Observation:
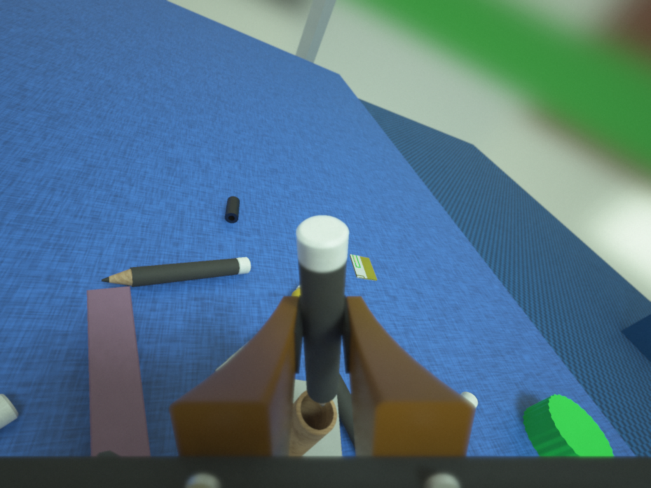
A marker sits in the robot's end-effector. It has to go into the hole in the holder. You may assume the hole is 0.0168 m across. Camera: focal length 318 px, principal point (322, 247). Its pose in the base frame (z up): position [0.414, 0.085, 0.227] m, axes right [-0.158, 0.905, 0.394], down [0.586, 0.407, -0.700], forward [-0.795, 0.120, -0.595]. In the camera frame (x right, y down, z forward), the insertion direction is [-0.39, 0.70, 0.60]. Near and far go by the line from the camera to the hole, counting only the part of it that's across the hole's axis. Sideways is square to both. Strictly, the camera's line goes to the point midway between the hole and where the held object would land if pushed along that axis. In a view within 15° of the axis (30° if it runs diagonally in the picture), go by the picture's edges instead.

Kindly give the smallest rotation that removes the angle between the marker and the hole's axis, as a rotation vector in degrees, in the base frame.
[-23, -3, 0]

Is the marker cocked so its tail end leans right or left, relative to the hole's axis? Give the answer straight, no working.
left

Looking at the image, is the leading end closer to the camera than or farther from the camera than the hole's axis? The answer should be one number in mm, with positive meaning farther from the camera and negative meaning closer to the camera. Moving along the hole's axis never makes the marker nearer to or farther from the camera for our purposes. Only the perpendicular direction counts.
0

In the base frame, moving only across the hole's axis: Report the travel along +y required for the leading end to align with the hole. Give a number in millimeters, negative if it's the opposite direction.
0
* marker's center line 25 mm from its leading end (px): (322, 376)
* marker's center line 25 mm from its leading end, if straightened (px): (346, 379)
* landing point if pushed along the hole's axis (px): (317, 409)
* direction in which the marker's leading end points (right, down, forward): [0.00, 0.77, 0.64]
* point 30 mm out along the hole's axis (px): (345, 381)

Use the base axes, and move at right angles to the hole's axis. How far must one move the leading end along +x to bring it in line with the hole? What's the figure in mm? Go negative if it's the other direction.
0
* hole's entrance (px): (317, 410)
